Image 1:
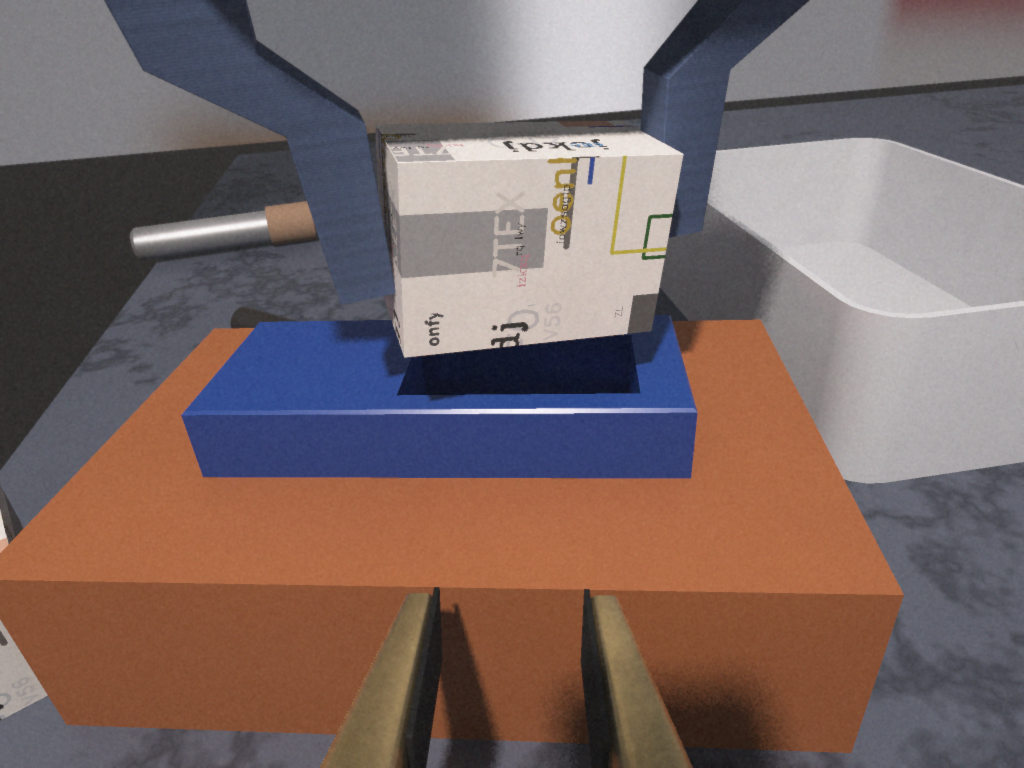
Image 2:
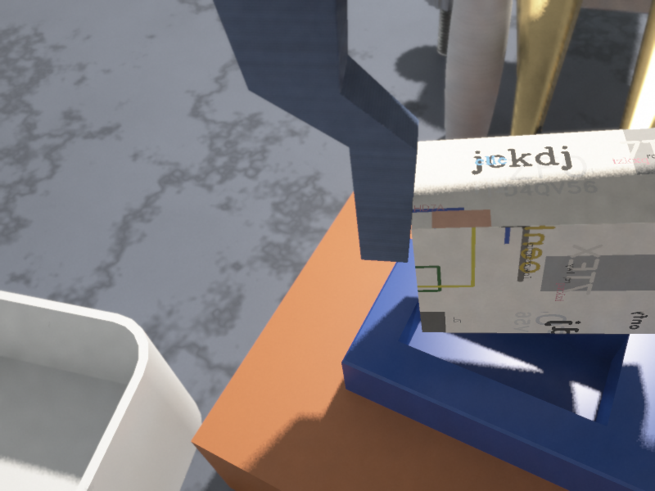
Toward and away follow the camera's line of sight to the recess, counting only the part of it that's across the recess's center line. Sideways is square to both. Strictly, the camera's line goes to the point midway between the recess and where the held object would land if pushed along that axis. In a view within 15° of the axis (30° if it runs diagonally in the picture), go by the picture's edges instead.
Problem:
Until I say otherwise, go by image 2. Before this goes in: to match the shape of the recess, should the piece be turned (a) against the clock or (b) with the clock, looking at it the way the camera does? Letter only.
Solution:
b
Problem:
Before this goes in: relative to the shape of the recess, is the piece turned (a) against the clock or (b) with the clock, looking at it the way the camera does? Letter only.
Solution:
a
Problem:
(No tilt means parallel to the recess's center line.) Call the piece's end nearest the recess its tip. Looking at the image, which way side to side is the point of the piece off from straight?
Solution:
Right
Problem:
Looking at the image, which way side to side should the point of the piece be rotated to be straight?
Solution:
Left
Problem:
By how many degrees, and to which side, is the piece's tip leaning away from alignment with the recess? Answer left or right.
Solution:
6 degrees, right
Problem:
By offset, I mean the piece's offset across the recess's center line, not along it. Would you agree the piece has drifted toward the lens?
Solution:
No
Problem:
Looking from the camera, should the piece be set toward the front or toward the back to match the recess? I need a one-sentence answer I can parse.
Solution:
It should be set toward the front.
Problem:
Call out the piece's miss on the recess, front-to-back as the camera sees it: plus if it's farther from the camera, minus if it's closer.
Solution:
+5.4 mm
